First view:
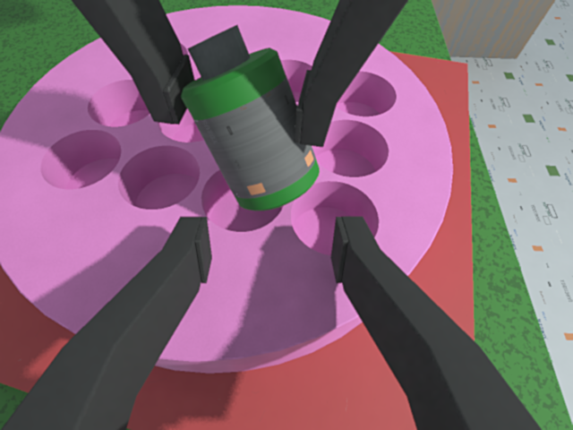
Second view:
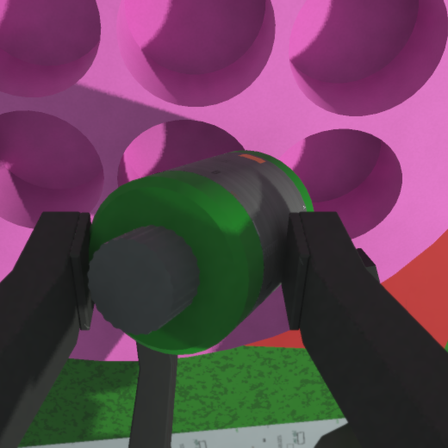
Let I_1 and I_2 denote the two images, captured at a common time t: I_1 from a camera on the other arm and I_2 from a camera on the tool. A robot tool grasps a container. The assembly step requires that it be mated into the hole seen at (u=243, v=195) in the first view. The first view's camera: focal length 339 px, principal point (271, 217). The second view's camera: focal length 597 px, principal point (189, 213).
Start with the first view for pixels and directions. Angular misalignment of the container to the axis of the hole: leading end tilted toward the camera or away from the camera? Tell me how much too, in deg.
toward, 28 degrees

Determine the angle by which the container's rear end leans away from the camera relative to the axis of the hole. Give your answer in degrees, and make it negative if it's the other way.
28

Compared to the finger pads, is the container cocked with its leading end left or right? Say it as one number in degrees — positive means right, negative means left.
27

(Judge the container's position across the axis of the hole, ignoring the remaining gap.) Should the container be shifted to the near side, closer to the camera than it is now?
No

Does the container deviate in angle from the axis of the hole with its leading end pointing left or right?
right

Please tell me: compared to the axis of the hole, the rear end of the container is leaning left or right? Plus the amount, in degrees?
left, 20 degrees

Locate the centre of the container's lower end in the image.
(278, 186)

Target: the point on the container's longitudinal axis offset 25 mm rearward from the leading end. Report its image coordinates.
(258, 139)

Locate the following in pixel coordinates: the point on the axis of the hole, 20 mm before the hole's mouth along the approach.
(240, 171)

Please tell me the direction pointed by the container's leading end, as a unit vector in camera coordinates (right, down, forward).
[0.38, 0.78, 0.50]

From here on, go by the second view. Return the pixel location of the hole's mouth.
(185, 181)

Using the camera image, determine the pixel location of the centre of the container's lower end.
(249, 217)

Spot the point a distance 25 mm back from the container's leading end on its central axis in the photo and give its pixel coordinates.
(215, 237)

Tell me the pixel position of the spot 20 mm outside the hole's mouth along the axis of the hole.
(185, 217)

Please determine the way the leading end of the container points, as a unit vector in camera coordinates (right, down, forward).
[0.45, -0.20, 0.87]

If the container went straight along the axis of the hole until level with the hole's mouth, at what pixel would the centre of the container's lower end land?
(245, 189)

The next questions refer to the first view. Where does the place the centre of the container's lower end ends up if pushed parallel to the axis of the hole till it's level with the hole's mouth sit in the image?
(278, 205)

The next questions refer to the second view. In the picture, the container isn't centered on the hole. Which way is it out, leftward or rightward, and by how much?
Rightward, 19.2 mm

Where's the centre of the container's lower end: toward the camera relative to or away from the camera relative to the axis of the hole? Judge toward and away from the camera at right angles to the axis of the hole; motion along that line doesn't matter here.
away
